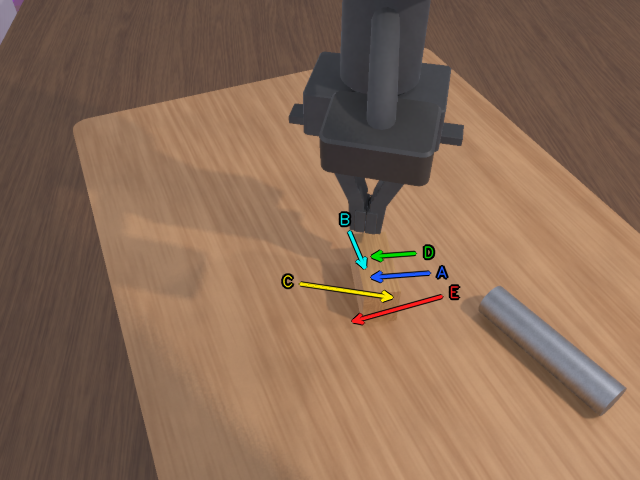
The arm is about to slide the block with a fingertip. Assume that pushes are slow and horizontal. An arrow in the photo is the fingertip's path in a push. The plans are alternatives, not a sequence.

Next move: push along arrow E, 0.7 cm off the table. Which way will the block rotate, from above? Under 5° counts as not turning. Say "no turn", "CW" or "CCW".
CW

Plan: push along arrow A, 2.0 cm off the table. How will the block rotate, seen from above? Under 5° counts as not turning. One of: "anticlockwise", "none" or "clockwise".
clockwise

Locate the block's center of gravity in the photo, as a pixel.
(373, 276)
